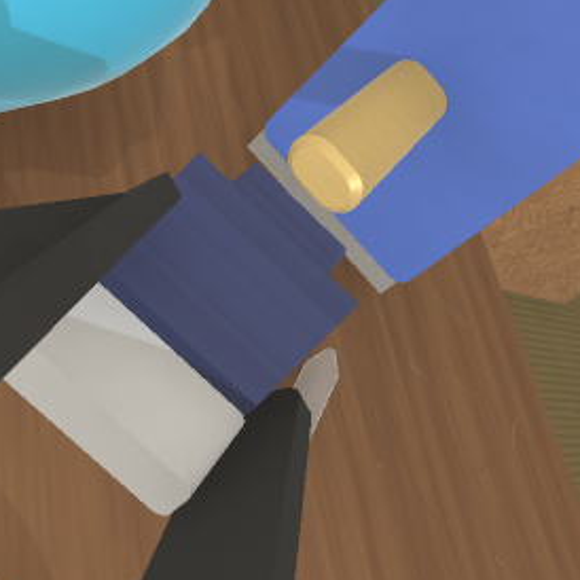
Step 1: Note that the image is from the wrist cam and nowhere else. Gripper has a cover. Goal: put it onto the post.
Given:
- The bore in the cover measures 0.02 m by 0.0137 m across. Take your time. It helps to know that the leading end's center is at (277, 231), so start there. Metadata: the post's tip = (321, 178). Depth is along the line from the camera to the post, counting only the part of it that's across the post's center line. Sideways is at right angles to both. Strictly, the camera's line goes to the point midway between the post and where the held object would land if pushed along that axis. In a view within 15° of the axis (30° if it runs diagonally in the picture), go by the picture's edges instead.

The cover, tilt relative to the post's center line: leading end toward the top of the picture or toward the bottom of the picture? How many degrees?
Up, 2°
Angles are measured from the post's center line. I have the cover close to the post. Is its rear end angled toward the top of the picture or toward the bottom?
Bottom
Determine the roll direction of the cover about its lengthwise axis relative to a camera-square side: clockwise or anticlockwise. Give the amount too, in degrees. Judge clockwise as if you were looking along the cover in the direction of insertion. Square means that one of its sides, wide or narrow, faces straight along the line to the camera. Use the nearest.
0°
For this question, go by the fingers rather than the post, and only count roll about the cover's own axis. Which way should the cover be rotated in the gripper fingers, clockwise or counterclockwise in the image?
Clockwise
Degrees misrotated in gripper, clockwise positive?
-19°
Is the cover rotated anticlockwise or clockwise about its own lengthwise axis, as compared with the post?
Anticlockwise
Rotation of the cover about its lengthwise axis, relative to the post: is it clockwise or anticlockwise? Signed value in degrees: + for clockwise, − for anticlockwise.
-4
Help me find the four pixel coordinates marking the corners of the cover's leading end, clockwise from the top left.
(256, 159), (349, 249), (297, 298), (208, 214)
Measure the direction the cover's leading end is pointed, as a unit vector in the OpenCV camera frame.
[0.34, -0.48, 0.81]
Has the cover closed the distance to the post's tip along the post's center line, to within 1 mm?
No
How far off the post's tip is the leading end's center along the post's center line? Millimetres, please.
24 mm
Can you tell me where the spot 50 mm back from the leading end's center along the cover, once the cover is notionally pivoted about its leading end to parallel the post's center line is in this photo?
(118, 379)
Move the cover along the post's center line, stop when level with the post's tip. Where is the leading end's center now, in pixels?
(329, 183)
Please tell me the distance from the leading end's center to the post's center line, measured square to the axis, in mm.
2 mm
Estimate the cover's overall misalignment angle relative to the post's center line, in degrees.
2°
